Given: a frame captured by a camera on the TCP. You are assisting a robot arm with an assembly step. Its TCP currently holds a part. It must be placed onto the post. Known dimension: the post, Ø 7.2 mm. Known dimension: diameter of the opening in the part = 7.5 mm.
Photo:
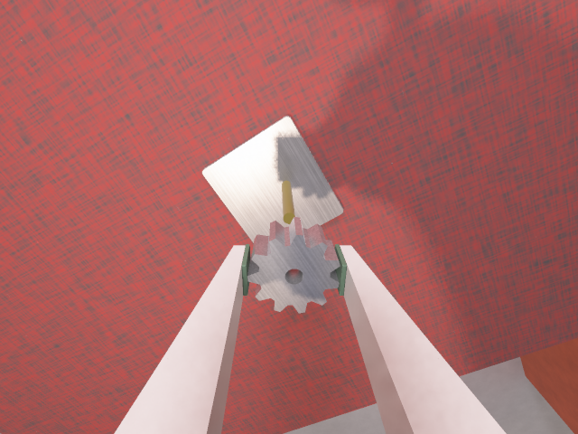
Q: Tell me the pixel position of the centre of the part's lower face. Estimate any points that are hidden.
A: (292, 254)
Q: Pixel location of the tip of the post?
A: (289, 218)
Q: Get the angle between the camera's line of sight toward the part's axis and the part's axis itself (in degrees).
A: 31
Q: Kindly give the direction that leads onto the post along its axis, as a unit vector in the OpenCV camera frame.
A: [0.00, -0.40, 0.92]
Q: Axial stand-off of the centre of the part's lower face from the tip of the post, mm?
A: 41 mm
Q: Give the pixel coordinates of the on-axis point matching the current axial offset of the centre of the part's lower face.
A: (292, 254)
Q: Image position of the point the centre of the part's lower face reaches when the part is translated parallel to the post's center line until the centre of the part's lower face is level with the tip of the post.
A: (289, 218)
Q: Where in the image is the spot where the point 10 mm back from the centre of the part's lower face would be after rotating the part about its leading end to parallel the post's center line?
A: (293, 267)
